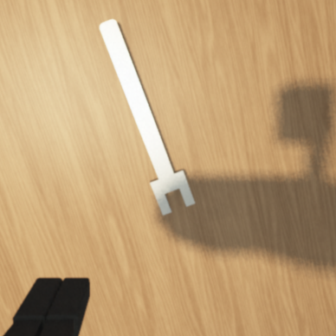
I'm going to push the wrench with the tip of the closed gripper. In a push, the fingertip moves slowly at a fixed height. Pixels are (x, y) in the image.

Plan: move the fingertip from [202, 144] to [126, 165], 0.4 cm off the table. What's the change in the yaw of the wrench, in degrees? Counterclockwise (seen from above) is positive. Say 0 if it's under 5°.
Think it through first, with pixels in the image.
In the image, it goes mostly left.
The center of mass is at [148, 129].
The push's line passes below the center of mass.
Pushing left, below the center of mass, turns it clockwise.
Answer: -28
